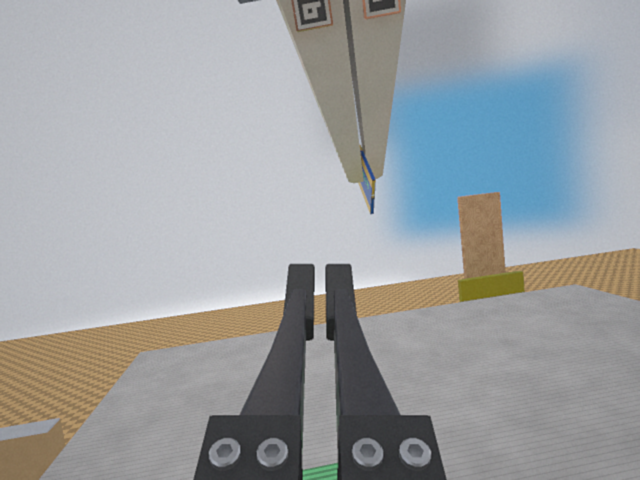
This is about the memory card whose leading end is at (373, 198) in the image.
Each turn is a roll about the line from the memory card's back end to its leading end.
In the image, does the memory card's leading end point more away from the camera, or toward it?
toward
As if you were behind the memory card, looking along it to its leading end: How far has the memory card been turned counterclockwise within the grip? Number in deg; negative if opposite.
4
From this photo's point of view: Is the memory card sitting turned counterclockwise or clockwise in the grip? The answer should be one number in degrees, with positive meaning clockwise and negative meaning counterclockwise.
4
